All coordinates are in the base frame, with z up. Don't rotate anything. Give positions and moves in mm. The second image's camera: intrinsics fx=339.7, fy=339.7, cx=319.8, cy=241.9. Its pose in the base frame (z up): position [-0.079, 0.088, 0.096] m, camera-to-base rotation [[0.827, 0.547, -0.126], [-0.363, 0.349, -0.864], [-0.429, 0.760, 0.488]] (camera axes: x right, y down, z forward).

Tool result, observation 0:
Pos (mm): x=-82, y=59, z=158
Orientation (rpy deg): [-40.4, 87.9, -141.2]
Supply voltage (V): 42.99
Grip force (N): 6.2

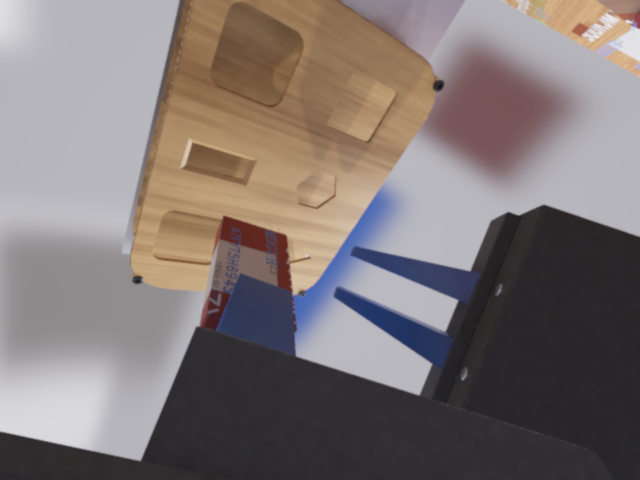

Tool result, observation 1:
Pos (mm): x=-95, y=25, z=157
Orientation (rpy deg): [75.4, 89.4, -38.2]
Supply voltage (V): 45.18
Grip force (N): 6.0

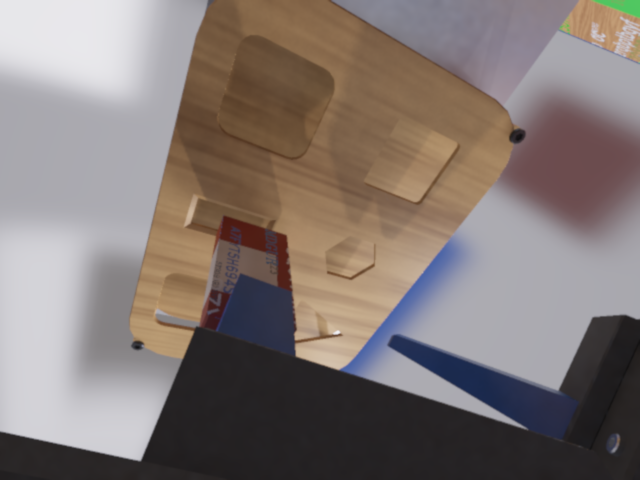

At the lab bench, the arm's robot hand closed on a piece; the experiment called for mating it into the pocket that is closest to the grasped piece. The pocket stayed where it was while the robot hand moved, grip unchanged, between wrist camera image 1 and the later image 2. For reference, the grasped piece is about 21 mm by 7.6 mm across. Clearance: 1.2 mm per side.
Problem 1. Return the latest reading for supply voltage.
45.18 V
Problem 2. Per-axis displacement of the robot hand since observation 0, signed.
x=-13, y=-34, z=-1
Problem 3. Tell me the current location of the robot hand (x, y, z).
x=-95, y=25, z=157
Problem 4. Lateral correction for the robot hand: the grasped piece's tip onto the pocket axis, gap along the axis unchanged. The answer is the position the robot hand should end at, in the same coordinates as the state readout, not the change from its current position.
x=-101, y=29, z=157
